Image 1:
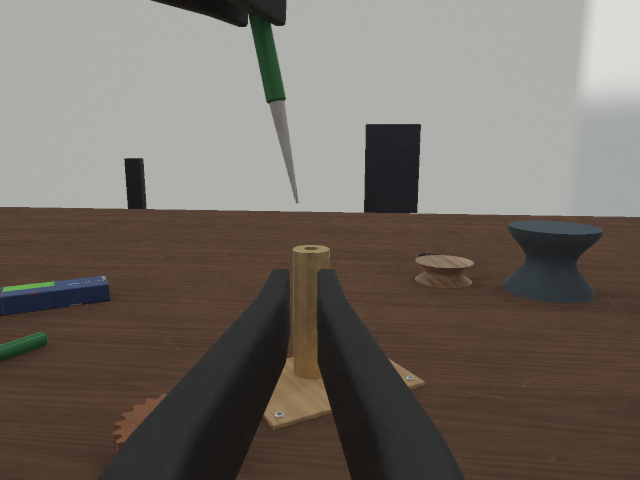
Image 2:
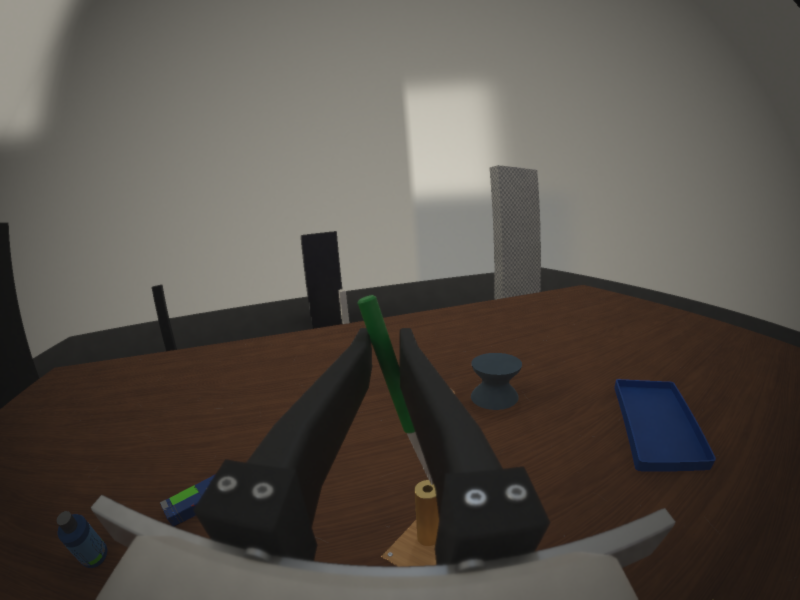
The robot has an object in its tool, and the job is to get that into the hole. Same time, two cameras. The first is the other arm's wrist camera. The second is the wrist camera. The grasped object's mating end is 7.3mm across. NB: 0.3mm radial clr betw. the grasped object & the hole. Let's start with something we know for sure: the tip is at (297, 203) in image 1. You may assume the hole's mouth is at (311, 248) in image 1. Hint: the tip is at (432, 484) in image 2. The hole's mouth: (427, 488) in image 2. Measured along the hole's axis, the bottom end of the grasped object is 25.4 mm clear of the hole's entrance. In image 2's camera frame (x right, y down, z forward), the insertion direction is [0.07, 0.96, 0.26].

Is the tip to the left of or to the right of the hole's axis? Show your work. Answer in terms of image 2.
Tip at (432, 484), hole at (427, 488)
Gap along the axis ≈ 25.4 mm
Pushed straight in, it lands at (432, 507)
Its miss has a component of 4.4 px right
Scale that way ≈ 1.42 px/mm
Offset = 4.4 / 1.42 = 3.1 mm
=> Right
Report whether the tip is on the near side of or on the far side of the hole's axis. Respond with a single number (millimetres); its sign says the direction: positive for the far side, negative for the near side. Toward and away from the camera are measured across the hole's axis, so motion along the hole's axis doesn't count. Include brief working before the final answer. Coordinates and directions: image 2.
Image 2: tip at (432, 484), hole at (427, 488)
Image 1: tip at (297, 203), hole at (311, 248)
Let g be the gap along the axis, d the offset away from image 2's camera, and s the offset to the right in image 2
s ≈ 3.1 mm
In image 2 it looks 3.1 mm out along the axis: 0.67 g + 0.74 d - 0.01 s = 3.1
In image 1 it looks 21.2 mm out along the axis: 0.98 g + 0.18 d - 0.1 s = 21.2
Solving: g = 25.4 mm, d = -18.8 mm
=> -18.8
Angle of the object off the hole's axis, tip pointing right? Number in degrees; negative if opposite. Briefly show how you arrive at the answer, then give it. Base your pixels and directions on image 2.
Tip at (432, 484)
50 mm back along its center line: (410, 425)
If it were straight, that would be at (431, 423)
The difference has a component of 20.5 px left
At about 1.81 px/mm, that's 20.5 / 1.81 = 11.3 mm
Its tail end leans asin(11.3 / 50) = 13° that way, so its tip points right
=> 13
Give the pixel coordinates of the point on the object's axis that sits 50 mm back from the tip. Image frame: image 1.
(275, 97)
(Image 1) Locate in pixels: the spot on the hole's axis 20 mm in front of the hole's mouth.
(311, 210)
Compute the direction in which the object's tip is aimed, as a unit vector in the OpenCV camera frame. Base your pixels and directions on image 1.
[0.20, 0.98, 0.08]
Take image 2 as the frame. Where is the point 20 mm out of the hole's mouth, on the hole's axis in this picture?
(427, 470)
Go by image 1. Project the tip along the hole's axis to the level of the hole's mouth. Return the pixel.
(297, 256)
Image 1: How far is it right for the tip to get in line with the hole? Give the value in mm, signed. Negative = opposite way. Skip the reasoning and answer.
6.7
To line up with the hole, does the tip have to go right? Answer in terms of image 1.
Yes
